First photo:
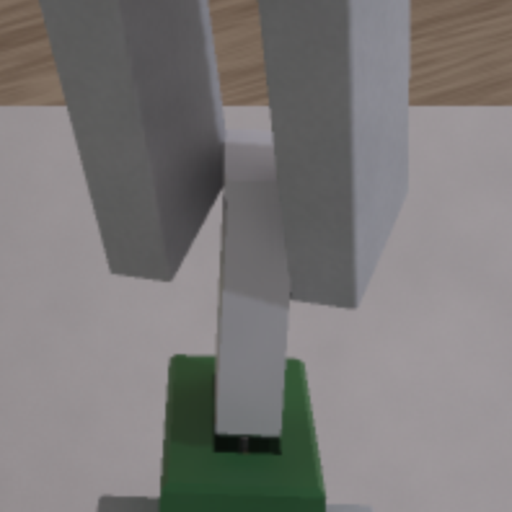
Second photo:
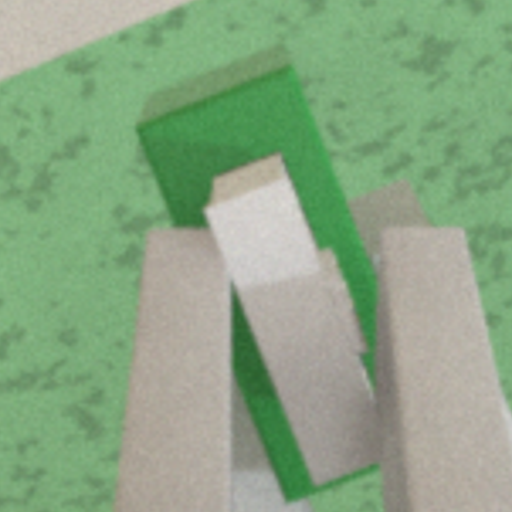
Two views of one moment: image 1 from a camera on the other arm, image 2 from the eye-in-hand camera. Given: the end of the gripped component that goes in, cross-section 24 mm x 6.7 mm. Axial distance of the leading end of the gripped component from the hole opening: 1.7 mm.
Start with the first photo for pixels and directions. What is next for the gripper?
It's lined up and straight, so push it straight in.
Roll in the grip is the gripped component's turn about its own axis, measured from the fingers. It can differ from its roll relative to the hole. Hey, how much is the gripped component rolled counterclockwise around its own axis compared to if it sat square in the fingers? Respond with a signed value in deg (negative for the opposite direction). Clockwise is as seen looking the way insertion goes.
21
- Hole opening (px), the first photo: (245, 411)
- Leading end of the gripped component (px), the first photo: (245, 397)
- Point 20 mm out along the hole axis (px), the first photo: (254, 234)
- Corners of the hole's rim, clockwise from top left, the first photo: (213, 374), (273, 376), (281, 454), (213, 452)
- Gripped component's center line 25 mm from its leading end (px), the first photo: (258, 171)
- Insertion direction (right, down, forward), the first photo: [-0.03, 0.91, 0.41]
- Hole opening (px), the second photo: (291, 278)
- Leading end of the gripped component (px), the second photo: (291, 280)
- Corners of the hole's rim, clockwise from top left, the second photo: (212, 176), (280, 150), (370, 379), (303, 405)
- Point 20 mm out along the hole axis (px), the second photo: (297, 317)
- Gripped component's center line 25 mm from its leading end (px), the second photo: (299, 329)
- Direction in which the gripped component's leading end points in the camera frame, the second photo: [0.03, -0.15, 0.99]
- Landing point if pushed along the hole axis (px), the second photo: (291, 277)
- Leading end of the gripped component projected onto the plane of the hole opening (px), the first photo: (245, 411)
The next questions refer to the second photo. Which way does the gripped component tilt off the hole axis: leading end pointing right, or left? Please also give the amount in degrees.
0 deg
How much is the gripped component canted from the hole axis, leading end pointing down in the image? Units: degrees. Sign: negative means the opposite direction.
0
